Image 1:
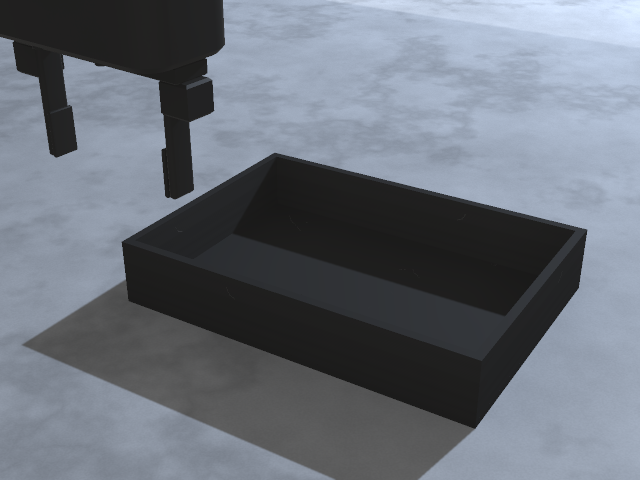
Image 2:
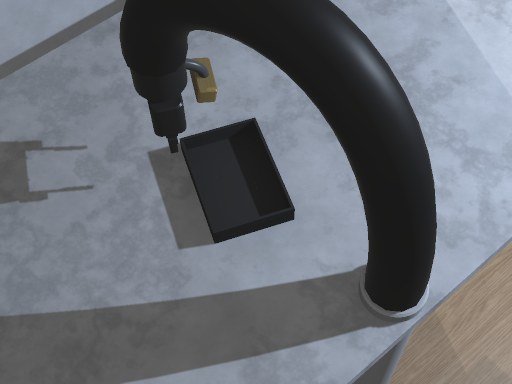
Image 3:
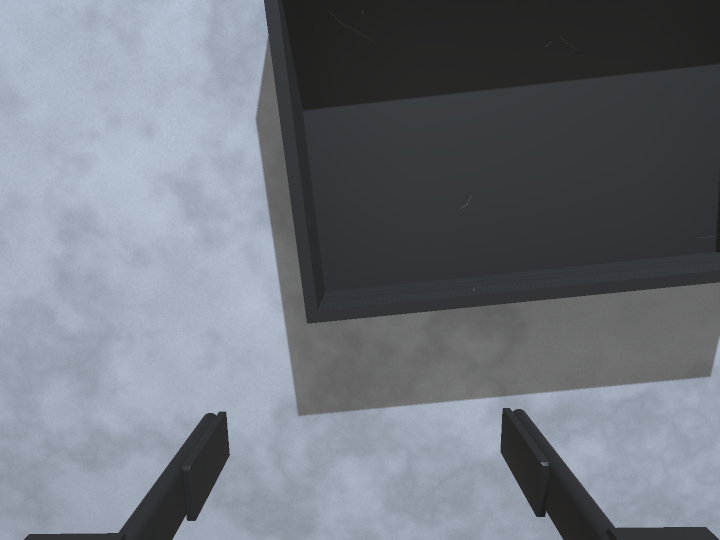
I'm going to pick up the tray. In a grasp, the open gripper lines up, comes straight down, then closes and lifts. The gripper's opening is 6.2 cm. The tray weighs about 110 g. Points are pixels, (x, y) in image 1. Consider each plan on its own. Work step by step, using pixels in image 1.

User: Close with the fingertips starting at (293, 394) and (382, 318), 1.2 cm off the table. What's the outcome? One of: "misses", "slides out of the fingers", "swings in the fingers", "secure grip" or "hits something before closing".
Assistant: Way in: clear.
The fingers overlap it by 1.8 cm from their tips.
Width at the pads: 0.4 cm
Once gripped, the pads press on it head-on.
Weight: about 110 g
Center of mass: (356, 277), 6.2 cm horizontally from the middle of where it's gripped
The pads can hold that.
Answer: secure grip

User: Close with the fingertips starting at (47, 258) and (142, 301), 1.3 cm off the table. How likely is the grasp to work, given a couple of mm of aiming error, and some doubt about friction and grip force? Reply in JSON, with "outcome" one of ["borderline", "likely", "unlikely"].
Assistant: Way in: clear.
Between the pads: nothing. They close 0.5 cm to the side of it.
Answer: {"outcome": "unlikely"}

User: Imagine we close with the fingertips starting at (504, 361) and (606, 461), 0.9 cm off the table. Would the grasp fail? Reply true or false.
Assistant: Way in: a finger hits the tray at (506, 315).
Answer: true

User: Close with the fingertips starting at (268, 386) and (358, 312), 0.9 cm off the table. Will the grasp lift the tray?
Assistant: Way in: clear.
The fingers overlap it by 2.1 cm from their tips.
Width at the pads: 0.4 cm
Once gripped, the pads press on it head-on.
Weight: about 110 g
Center of mass: (356, 277), 5.8 cm horizontally from the middle of where it's gripped
The pads can hold that.
Answer: Yes

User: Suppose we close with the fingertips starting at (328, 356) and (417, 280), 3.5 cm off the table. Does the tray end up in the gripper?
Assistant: Way in: clear.
Between the pads: nothing. They close 0.5 cm short of it.
Answer: No.

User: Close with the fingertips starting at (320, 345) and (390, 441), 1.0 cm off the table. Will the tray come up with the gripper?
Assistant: Way in: a finger hits the tray at (310, 305).
Answer: No.
